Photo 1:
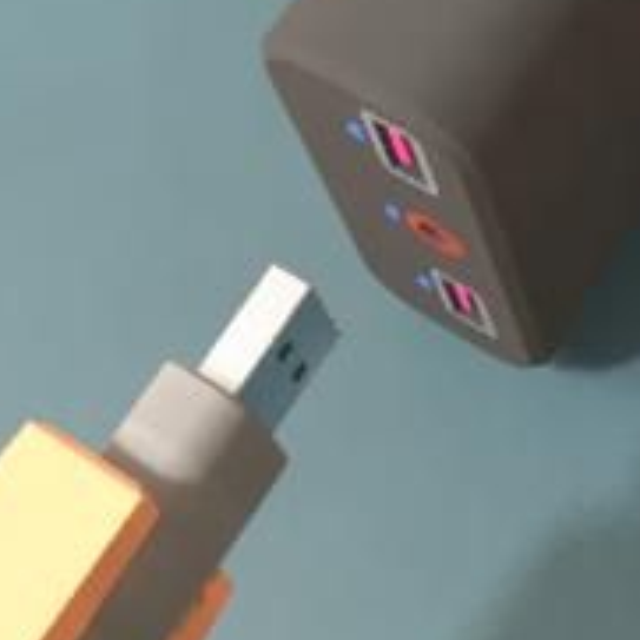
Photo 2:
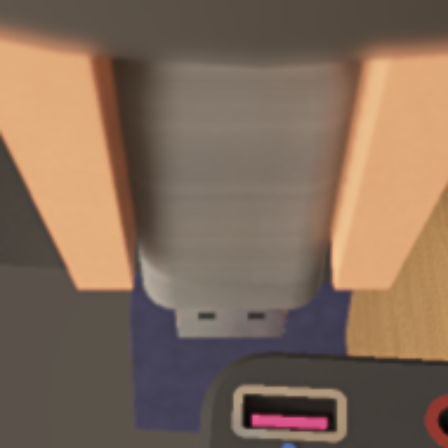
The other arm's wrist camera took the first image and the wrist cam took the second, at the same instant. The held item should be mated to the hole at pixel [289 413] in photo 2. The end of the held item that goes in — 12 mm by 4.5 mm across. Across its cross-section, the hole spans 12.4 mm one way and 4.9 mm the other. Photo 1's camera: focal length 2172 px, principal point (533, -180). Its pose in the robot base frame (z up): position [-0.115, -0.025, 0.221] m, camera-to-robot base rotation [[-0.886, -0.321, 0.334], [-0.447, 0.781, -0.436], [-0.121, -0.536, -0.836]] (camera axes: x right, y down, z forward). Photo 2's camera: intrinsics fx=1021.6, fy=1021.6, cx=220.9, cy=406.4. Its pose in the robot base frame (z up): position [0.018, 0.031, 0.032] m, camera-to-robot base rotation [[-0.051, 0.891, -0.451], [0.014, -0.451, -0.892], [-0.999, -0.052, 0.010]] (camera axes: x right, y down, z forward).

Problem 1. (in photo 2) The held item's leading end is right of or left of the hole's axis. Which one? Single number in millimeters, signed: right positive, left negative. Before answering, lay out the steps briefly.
Tip at (231, 319), hole at (289, 413)
Gap along the axis ≈ 18.4 mm
Pushed straight in, it lands at (228, 381)
Its miss has a component of 64.3 px left
Scale that way ≈ 7.7 px/mm
Offset = 64.3 / 7.7 = 8.4 mm
Final answer: -8.4

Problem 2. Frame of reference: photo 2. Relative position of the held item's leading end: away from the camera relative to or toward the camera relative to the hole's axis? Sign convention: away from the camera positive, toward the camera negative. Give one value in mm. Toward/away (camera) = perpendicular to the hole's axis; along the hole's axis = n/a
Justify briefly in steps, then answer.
Photo 2: tip at (231, 319), hole at (289, 413)
Photo 1: tip at (308, 298), hole at (400, 153)
Let g be the gap along the axis, d the offset away from photo 2's camera, and s the offset to the right in photo 2
s ≈ -8.4 mm
In photo 2 it looks 9.1 mm out along the axis: 0.36 g + 0.93 d + 0.08 s = 9.1
In photo 1 it looks 15.6 mm out along the axis: 0.97 g - 0.08 d + 0.24 s = 15.6
Solving: g = 18.4 mm, d = 3.4 mm
Final answer: 3.4
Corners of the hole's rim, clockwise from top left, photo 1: (369, 116), (410, 138), (430, 189), (391, 167)
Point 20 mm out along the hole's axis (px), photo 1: (284, 321)
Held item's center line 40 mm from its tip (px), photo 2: (235, 93)
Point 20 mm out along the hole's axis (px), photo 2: (302, 349)
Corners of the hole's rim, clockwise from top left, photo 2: (242, 393), (337, 398), (337, 433), (241, 428)
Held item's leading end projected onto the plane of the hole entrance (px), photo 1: (419, 138)
